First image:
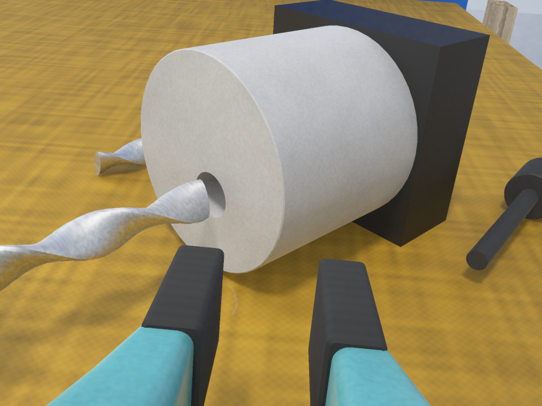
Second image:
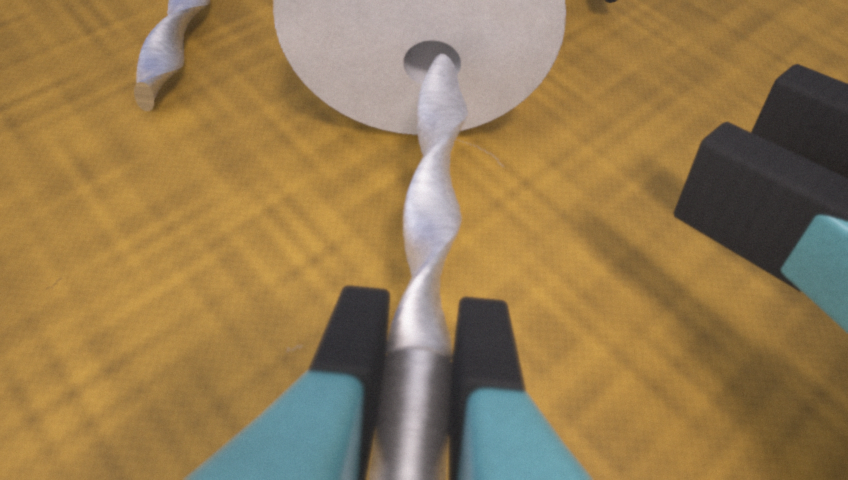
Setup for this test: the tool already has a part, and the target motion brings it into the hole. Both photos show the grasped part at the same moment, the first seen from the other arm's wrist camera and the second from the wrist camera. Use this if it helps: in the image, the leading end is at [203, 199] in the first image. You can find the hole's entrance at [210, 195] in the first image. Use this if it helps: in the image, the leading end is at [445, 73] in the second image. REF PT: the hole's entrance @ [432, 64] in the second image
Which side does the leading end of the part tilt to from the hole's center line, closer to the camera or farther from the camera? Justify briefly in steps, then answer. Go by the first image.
Leading end at [203, 199]
30 mm back along its center line: [93, 235]
If it were straight, that would be at [97, 238]
The difference has a component of 2.1 px farther from the camera
At about 1.68 px/mm, that's 2.1 / 1.68 = 1.2 mm
Its rear end leans asin(1.2 / 30) = 2° that way, so its leading end points closer to the camera
Answer: Closer
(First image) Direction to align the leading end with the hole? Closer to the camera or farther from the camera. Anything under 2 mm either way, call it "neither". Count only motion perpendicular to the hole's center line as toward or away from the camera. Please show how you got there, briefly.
The first image: leading end at [203, 199], hole at [210, 195]
The second image: leading end at [445, 73], hole at [432, 64]
Let g be the gap along the axis, d the offset away from the first image's camera, and s the offset downward in the first image
s ≈ 0.4 mm
In the first image it looks 2.0 mm out along the axis: 0.84 g + 0.54 d = 2.0
In the second image it looks 3.0 mm across the axis (right is positive): -0.83 d + 0.55 s = 3.0
Solving: g = 4.5 mm, d = -3.3 mm
Answer: Farther
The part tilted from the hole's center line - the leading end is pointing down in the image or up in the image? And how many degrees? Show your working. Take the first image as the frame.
Leading end at [203, 199]
30 mm back along its center line: [93, 235]
If it were straight, that would be at [97, 238]
The difference has a component of 3.5 px up in the image
At about 4.43 px/mm, that's 3.5 / 4.43 = 0.8 mm
Its rear end leans asin(0.8 / 30) = 2° that way, so its leading end points down in the image
Answer: Down, 2 degrees
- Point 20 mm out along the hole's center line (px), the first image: [145, 218]
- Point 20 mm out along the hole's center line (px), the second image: [429, 130]
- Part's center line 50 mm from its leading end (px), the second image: [426, 275]
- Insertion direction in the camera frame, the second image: [0.03, -0.84, 0.54]
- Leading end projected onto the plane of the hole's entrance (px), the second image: [446, 59]
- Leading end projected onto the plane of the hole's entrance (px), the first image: [217, 193]
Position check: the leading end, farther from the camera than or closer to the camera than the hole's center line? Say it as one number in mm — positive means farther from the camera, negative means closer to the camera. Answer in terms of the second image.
-1.5
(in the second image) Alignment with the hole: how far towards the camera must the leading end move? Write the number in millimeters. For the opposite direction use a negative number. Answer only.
-1.5
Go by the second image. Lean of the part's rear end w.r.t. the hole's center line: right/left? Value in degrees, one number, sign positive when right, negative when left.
-3
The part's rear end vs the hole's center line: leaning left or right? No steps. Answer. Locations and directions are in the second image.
Left
